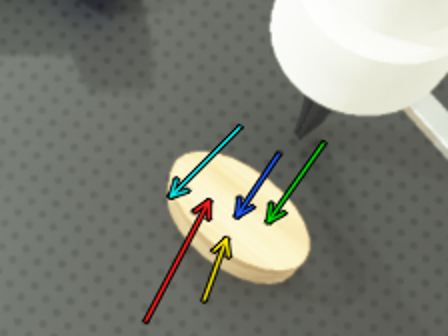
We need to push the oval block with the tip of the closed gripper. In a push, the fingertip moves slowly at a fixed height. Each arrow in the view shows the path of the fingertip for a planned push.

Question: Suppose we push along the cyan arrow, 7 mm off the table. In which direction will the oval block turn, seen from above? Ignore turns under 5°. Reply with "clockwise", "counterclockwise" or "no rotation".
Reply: counterclockwise
